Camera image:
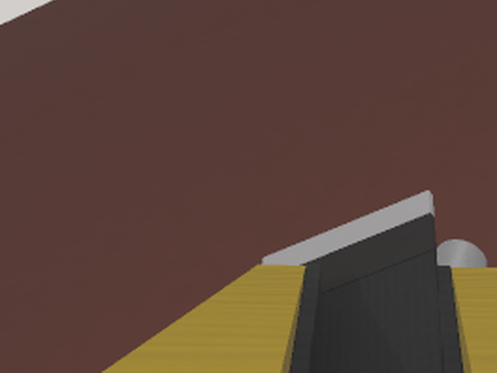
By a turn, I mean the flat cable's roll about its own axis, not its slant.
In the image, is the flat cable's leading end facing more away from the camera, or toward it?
Away
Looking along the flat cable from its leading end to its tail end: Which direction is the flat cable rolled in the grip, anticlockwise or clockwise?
Clockwise
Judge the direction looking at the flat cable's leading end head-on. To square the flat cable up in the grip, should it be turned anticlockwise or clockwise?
Anticlockwise
